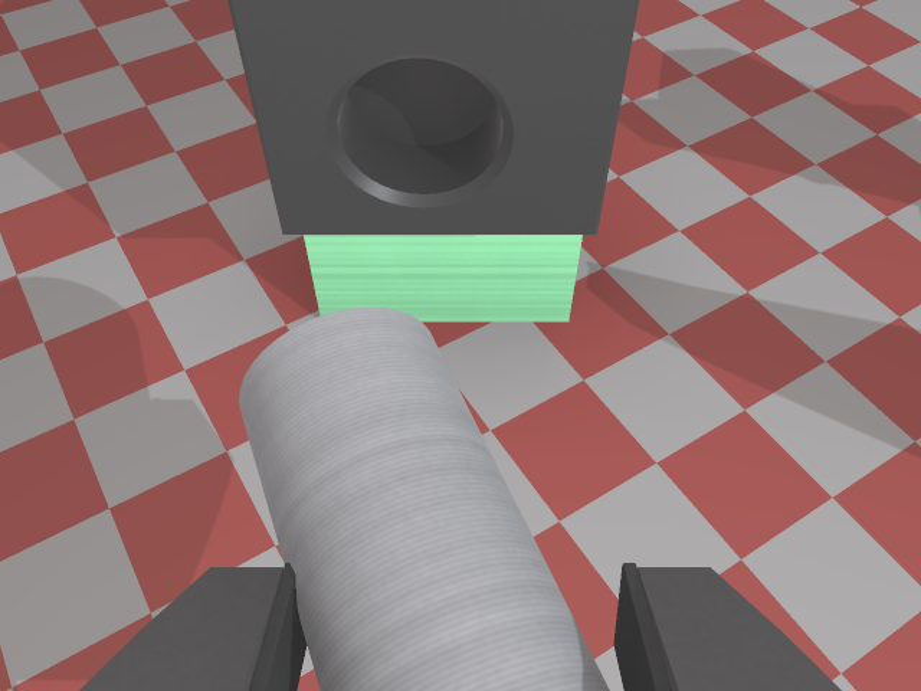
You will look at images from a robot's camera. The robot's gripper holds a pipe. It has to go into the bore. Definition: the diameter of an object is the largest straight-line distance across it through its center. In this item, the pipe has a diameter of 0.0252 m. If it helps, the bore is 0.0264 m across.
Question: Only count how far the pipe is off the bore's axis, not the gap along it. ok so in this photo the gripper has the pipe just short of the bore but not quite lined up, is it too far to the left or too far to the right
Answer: too far to the left
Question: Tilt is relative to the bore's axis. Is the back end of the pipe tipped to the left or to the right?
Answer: right
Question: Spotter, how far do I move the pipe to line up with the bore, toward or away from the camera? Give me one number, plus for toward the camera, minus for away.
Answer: +1 mm
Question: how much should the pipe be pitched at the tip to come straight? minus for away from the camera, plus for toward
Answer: +5°
